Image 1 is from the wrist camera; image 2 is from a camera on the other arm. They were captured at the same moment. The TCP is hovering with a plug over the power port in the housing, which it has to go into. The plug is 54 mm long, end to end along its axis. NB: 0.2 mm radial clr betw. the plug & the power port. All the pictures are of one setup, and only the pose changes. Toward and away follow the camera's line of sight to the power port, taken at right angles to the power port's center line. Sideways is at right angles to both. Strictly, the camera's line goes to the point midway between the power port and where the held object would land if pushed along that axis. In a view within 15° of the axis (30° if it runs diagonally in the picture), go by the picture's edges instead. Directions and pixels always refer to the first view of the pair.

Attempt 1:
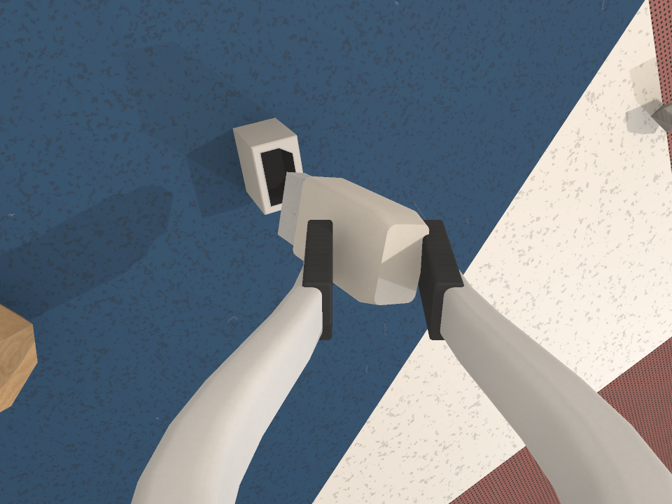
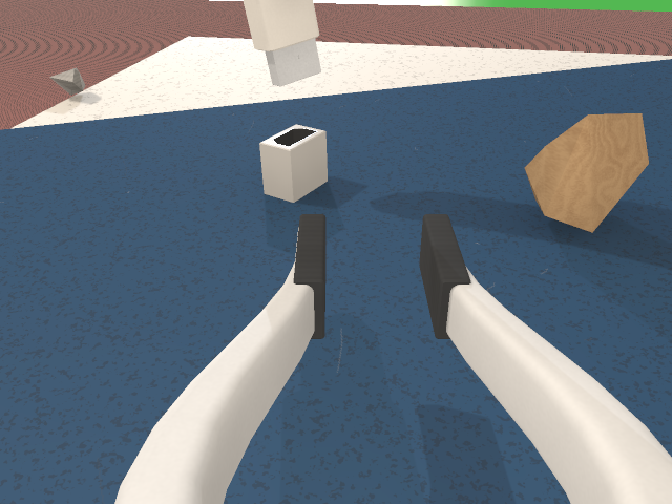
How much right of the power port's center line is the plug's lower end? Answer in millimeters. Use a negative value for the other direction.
-3

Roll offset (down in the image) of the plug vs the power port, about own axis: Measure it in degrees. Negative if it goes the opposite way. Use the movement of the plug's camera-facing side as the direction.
-21

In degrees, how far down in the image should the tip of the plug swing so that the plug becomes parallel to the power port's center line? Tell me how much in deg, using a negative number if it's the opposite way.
-4
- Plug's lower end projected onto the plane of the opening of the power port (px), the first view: (271, 176)
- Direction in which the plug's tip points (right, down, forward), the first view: [-0.51, -0.33, 0.79]

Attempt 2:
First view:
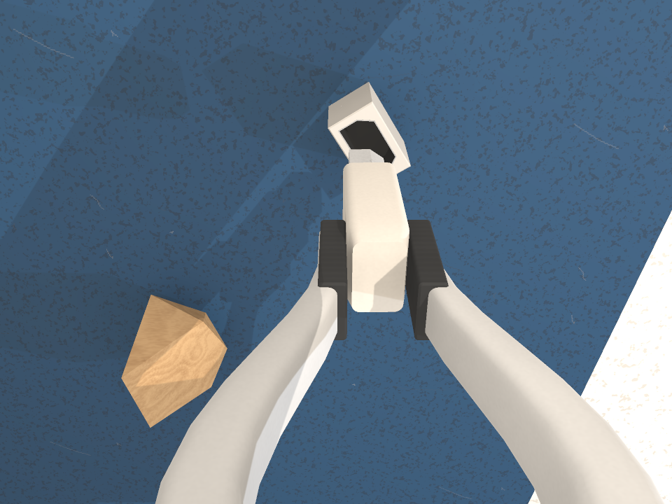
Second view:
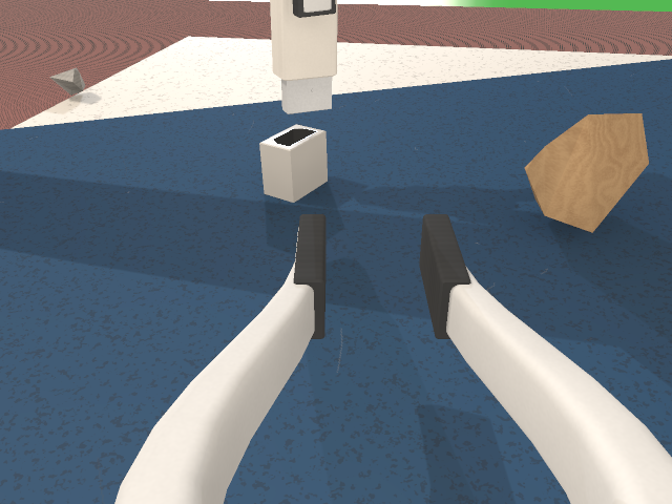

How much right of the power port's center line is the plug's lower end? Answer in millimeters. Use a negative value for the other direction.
-3

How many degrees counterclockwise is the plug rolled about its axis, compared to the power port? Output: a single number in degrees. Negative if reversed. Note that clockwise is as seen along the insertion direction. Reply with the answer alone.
-32

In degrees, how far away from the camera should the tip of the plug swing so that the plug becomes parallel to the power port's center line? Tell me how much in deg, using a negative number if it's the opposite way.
+3
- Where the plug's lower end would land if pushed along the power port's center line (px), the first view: (363, 163)
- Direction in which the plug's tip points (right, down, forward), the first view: [-0.02, -0.54, 0.84]

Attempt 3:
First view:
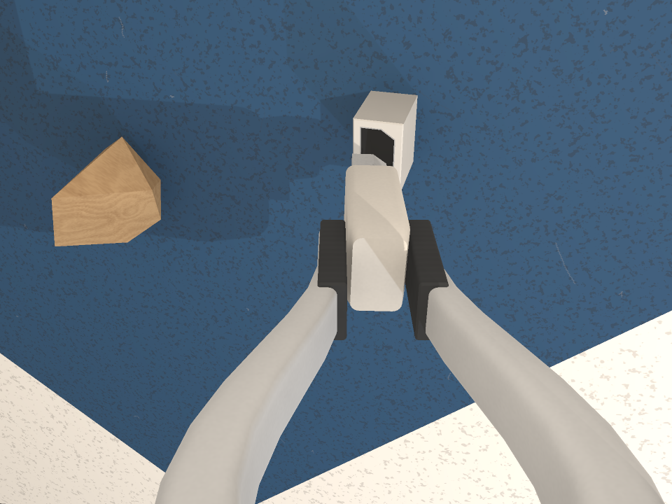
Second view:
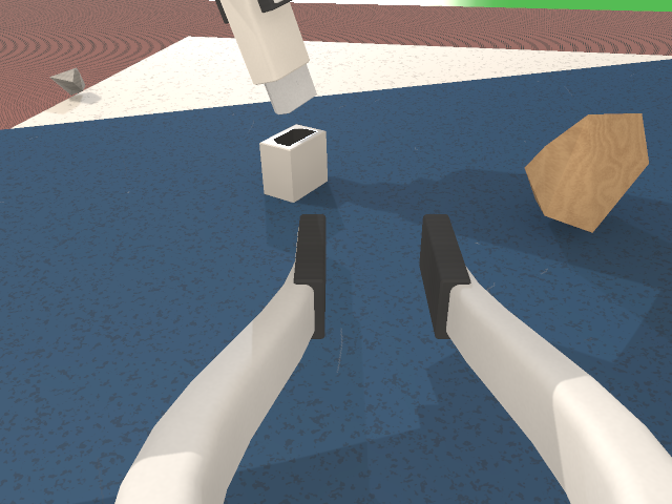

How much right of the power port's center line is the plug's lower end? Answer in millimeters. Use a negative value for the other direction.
+1

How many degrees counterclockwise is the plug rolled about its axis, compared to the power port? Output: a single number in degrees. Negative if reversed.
-2

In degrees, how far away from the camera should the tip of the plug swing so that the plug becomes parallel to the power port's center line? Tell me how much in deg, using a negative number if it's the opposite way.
-13
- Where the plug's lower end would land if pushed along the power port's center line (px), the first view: (377, 164)
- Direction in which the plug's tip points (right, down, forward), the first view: [0.00, -0.50, 0.87]
